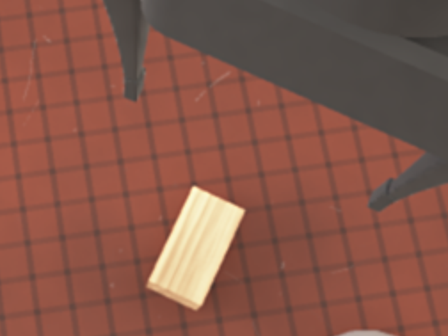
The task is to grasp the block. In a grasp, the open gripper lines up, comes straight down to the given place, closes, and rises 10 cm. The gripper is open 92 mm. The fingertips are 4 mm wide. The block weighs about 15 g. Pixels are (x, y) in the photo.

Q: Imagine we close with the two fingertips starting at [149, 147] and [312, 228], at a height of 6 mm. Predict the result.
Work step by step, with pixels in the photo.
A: Way in: clear.
Between the pads: nothing. They close 9 mm to the side of it.
Answer: The fingers miss it, and close on air.
